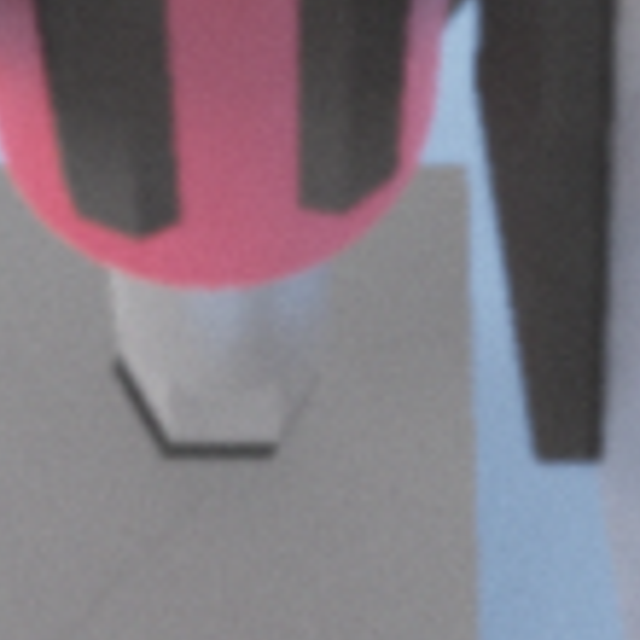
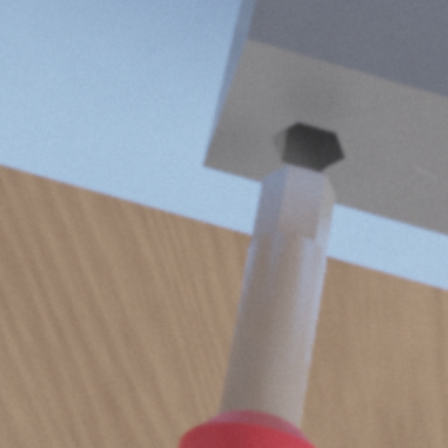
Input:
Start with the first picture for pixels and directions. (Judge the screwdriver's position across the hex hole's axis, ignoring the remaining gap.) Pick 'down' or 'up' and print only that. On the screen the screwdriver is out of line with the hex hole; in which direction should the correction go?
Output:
up
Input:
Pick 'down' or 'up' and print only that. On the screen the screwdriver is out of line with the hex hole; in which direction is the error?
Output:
down
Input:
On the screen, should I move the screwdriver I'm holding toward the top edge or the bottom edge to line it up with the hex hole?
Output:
top
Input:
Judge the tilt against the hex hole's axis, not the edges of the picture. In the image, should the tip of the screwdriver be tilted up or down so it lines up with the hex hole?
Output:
up
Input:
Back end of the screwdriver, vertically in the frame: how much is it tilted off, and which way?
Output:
3°, up
